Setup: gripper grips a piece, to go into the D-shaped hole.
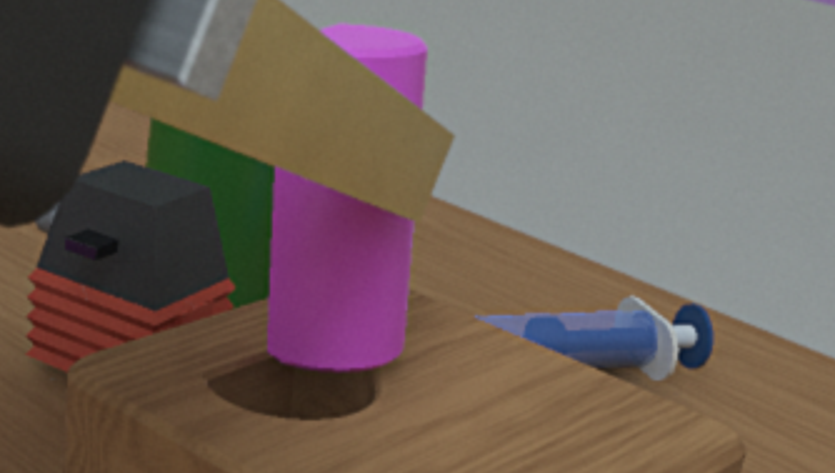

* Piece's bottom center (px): [330, 346]
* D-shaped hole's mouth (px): [291, 377]
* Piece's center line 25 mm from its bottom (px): [338, 220]
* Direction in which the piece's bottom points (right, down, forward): [-0.06, 0.93, 0.36]
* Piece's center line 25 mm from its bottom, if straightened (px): [346, 223]
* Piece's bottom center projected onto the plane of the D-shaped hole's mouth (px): [328, 362]
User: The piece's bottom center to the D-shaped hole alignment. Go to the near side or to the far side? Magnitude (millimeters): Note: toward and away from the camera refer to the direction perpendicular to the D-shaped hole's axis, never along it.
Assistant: 8.4 mm to the near side
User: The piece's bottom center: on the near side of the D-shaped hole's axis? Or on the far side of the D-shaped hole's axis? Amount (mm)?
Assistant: 8.4 mm to the far side
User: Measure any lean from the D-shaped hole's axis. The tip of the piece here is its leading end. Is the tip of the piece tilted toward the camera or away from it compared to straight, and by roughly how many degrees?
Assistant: Toward the camera, 3°
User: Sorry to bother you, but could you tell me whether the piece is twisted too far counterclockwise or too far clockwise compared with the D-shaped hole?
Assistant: Counterclockwise
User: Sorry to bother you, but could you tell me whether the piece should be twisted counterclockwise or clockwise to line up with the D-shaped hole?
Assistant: Clockwise
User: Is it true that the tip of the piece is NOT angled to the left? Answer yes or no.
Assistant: yes
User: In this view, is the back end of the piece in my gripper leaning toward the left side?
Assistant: Yes
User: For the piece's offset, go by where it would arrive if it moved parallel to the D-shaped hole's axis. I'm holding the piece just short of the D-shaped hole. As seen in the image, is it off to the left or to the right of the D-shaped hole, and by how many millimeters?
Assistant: To the right, 6.5 mm
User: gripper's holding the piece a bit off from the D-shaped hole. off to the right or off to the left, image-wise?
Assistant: to the right
